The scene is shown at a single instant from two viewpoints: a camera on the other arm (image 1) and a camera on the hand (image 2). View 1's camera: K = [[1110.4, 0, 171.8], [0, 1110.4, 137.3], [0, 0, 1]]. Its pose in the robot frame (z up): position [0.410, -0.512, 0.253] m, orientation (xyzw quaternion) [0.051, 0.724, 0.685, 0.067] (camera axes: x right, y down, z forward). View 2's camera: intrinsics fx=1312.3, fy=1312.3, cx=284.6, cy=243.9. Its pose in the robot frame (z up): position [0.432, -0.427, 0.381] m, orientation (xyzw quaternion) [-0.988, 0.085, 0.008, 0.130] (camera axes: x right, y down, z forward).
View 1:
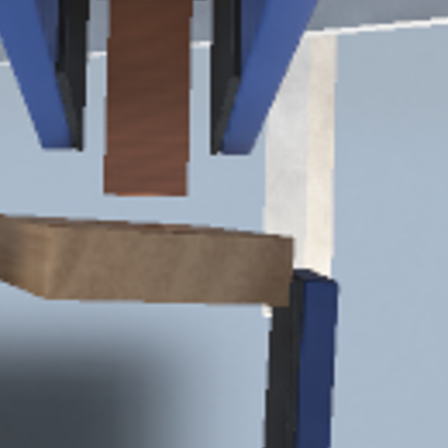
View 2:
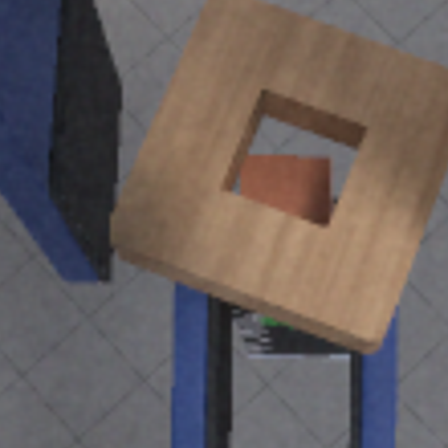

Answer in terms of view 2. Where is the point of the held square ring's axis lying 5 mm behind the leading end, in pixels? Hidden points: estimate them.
(294, 165)

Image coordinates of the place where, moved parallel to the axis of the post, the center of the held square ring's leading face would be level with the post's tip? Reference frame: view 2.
(295, 190)

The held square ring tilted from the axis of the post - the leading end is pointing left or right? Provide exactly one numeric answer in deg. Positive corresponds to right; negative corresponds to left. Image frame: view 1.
2

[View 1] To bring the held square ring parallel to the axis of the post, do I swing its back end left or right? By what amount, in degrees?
2 degrees right

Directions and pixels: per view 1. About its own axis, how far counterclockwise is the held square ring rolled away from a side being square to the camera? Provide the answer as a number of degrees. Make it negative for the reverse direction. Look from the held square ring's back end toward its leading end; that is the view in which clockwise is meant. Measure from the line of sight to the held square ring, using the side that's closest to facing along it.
-20

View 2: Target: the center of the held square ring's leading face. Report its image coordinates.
(293, 181)

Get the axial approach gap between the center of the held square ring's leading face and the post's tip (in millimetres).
3

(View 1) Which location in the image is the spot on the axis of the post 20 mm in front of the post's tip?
(140, 373)

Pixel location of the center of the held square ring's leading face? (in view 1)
(135, 224)

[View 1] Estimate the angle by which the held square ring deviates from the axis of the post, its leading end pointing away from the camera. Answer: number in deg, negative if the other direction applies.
-1

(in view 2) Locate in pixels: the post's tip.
(284, 199)

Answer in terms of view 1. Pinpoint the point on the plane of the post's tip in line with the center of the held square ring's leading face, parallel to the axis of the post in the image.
(136, 195)

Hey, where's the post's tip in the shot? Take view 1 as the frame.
(145, 195)

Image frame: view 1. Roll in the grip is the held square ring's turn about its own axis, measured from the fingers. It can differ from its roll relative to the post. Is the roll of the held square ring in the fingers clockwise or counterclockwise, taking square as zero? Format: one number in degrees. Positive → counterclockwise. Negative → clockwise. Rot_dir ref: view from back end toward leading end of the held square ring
-20

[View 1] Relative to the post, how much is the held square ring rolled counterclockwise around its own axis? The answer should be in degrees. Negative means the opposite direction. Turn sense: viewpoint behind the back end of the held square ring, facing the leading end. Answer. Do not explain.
-20

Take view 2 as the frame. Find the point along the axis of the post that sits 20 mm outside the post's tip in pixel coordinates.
(275, 136)

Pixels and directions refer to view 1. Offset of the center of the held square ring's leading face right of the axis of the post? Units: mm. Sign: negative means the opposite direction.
-1

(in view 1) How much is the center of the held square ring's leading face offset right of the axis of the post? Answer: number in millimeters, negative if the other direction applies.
-1

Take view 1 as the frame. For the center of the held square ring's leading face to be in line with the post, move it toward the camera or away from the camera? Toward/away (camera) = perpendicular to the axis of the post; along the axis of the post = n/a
Toward

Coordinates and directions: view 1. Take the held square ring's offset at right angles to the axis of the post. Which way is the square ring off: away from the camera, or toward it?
away

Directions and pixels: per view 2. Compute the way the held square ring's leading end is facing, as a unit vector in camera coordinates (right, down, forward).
[0.00, 0.25, 0.97]

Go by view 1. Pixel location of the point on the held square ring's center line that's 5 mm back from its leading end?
(132, 268)
